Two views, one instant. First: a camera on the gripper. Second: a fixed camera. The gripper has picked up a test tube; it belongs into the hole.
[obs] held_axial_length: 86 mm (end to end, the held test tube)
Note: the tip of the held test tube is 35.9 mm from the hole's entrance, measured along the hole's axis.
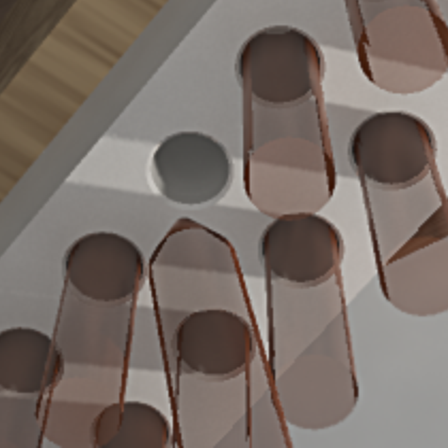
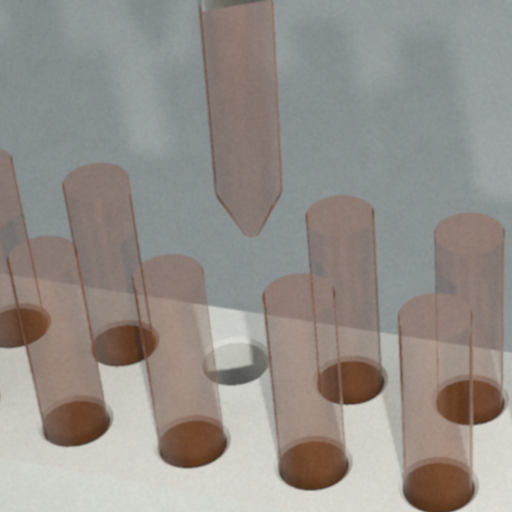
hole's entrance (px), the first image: (189, 171)
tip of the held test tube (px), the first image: (183, 226)
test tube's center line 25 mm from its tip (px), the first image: (202, 307)
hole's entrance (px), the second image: (234, 361)
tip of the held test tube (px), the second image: (251, 231)
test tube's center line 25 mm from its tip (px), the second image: (245, 149)
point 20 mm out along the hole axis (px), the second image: (226, 295)
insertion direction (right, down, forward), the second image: [0.05, 0.76, 0.64]
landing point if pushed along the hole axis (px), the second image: (264, 352)
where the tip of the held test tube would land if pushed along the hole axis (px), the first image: (190, 137)
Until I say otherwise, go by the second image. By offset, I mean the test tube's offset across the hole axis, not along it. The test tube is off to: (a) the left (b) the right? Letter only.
b
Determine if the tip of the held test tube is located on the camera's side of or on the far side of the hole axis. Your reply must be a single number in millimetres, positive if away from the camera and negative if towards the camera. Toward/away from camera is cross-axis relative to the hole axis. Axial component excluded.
1.8
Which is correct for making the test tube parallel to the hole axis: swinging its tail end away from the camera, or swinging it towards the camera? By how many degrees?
9° away
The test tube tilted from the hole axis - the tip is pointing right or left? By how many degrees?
1° left
